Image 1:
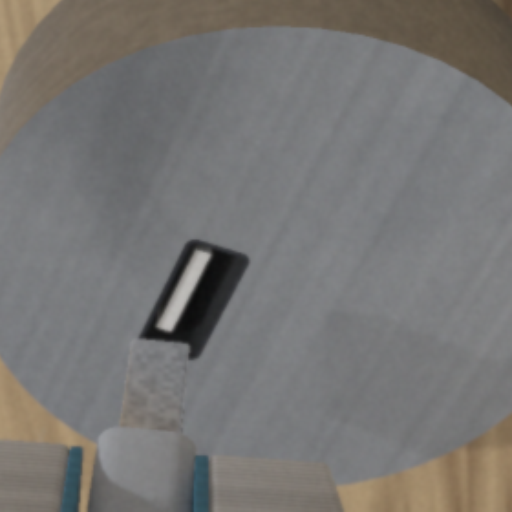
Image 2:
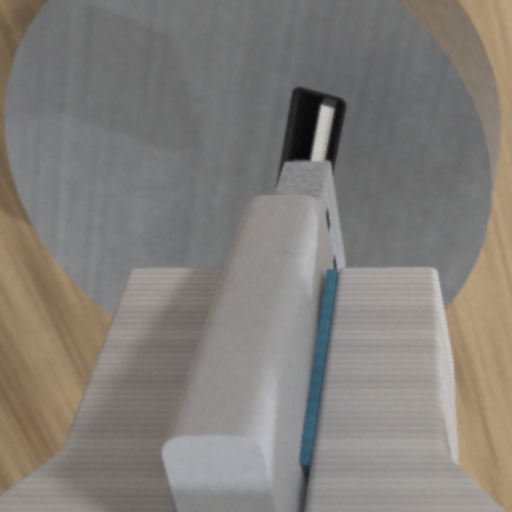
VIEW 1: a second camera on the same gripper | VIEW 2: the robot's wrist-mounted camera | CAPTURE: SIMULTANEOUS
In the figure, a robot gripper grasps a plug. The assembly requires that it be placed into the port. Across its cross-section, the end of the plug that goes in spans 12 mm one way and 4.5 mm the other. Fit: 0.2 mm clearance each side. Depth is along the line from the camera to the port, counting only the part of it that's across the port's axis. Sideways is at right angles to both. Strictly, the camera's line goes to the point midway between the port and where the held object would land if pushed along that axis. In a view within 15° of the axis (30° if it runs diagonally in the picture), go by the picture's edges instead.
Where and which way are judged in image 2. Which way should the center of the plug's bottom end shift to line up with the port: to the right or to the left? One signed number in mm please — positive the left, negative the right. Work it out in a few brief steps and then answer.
Leading end at (316, 214), port at (310, 148)
Gap along the axis ≈ 12.1 mm
Pushed straight in, it lands at (336, 159)
Its miss has a component of 28.3 px to the right
Scale that way ≈ 9.72 px/mm
Offset = 28.3 / 9.72 = 2.9 mm
=> 2.9
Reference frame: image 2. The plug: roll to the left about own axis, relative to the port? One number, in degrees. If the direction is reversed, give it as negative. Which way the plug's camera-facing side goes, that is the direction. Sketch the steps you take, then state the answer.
Across its leading end, its midline runs from (293, 214) to (338, 213)
Matched to the port, that would run from (293, 209) to (338, 219)
So it's rolled about 17° to the left
=> 17
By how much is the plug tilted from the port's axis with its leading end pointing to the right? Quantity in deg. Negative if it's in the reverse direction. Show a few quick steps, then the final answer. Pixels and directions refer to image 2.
Leading end at (316, 214)
30 mm back along its center line: (266, 400)
If it were straight, that would be at (249, 389)
The difference has a component of 19.7 px to the right
At about 12.54 px/mm, that's 19.7 / 12.54 = 1.6 mm
Its back end leans asin(1.6 / 30) = 3° that way, so its leading end points to the left
=> -3
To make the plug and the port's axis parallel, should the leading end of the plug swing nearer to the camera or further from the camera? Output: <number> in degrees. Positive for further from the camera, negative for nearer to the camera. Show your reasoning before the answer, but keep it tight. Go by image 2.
Leading end at (316, 214)
30 mm back along its center line: (266, 400)
If it were straight, that would be at (249, 389)
The difference has a component of 4.6 px further from the camera
At about 9.62 px/mm, that's 4.6 / 9.62 = 0.5 mm
Its back end leans asin(0.5 / 30) = 1° that way, so its leading end points nearer to the camera
=> 1
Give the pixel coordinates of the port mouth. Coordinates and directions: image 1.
(193, 300)
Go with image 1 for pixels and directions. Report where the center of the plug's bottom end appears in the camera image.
(156, 396)
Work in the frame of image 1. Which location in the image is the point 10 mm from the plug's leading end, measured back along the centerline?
(144, 494)
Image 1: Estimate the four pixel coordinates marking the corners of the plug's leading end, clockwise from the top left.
(131, 335), (189, 341), (179, 454), (124, 448)
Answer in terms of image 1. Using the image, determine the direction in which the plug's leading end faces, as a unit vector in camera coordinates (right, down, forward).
[0.07, -0.47, 0.88]
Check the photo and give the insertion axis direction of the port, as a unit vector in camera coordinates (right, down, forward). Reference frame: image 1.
[0.03, -0.51, 0.86]
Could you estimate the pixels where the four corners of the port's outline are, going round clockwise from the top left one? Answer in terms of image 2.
(296, 89), (343, 102), (323, 204), (279, 193)
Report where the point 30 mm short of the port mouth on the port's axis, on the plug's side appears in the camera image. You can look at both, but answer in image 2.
(248, 297)
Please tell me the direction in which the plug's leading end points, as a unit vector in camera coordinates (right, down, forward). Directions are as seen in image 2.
[-0.02, -0.63, 0.78]
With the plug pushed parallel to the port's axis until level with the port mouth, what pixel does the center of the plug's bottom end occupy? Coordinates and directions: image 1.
(163, 287)
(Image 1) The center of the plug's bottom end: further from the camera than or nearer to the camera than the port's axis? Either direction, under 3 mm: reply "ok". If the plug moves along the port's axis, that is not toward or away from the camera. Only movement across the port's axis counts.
ok
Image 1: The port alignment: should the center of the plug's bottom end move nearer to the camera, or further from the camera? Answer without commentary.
further
